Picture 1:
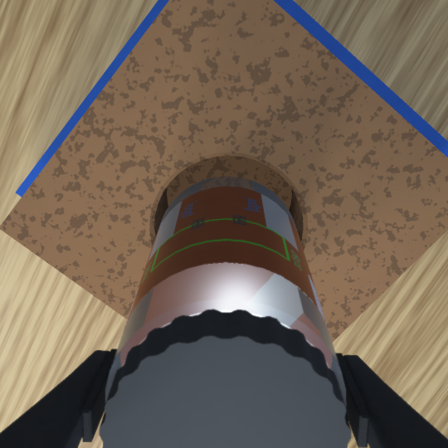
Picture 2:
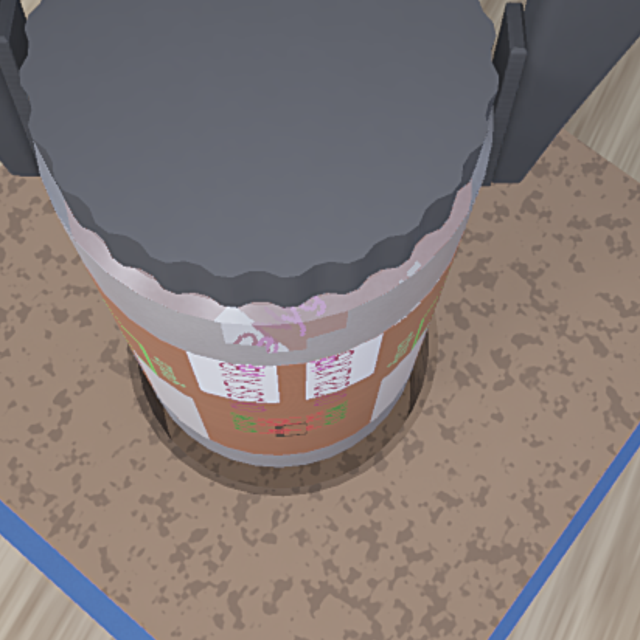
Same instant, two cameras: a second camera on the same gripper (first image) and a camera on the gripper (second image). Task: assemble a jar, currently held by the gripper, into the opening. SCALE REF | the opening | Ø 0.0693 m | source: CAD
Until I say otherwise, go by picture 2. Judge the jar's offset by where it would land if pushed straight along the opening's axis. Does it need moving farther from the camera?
Yes.
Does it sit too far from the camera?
No.
